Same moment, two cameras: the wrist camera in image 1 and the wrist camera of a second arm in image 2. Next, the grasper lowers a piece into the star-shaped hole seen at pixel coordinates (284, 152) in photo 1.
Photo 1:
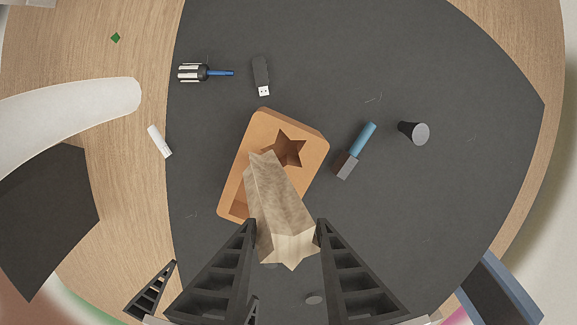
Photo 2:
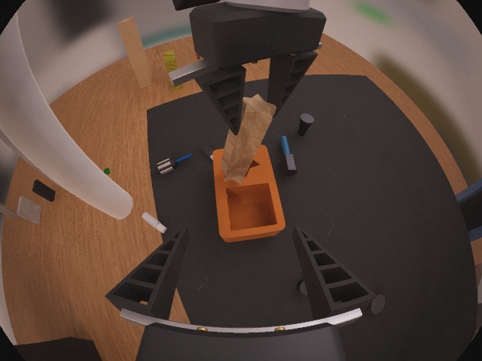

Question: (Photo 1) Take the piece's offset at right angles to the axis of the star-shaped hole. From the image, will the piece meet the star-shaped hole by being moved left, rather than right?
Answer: No

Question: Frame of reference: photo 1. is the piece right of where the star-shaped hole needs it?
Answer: no

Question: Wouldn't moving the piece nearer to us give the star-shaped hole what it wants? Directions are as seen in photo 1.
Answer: Yes

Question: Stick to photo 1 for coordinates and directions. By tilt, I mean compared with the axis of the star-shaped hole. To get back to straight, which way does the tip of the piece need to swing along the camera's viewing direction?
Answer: Away from the camera

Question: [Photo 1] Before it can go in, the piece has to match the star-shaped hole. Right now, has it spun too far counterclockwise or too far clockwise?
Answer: counterclockwise

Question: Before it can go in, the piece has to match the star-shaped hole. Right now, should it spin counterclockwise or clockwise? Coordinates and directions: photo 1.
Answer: clockwise

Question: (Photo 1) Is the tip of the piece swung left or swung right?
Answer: It's swung left.
